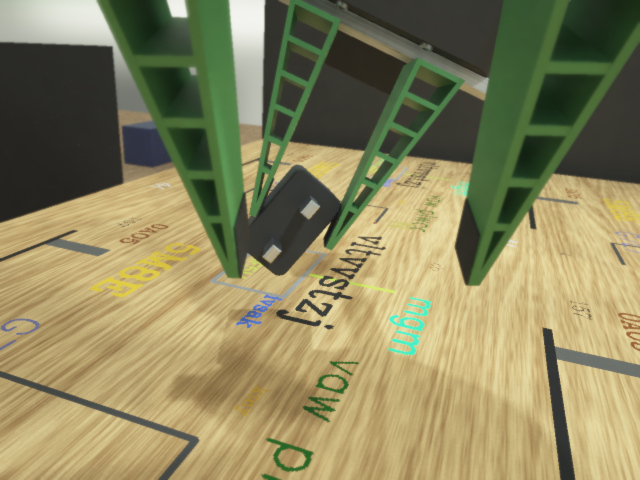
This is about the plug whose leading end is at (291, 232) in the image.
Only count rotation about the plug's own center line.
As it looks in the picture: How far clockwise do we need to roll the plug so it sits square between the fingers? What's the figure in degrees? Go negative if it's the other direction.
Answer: -17
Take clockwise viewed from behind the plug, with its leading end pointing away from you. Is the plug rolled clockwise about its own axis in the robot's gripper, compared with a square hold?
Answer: no
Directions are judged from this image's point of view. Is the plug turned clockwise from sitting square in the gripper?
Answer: yes
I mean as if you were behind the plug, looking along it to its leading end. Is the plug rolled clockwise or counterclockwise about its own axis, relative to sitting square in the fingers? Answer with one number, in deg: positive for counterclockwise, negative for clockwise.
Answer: 17
